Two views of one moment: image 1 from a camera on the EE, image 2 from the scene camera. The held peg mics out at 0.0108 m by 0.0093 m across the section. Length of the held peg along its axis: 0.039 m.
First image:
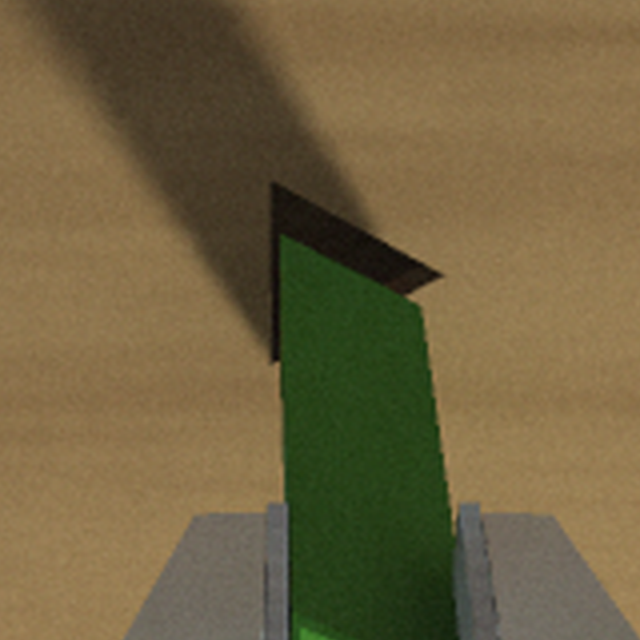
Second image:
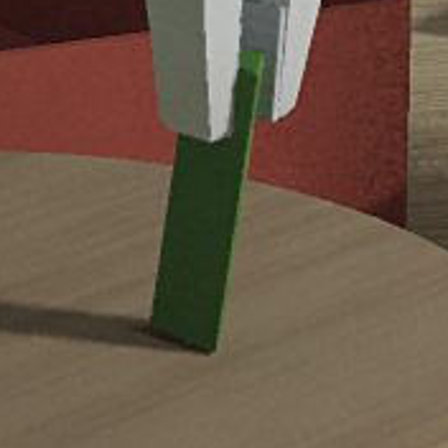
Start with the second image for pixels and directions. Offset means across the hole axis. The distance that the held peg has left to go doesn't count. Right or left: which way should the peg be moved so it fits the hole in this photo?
left
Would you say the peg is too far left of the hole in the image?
No
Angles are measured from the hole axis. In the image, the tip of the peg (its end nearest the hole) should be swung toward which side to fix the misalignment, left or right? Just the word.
right
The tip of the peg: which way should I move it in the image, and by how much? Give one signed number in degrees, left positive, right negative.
-4°
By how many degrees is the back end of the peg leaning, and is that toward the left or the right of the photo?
4°, toward the right.
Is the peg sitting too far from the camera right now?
No
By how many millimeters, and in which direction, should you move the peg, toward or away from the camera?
1.1 mm away from the camera
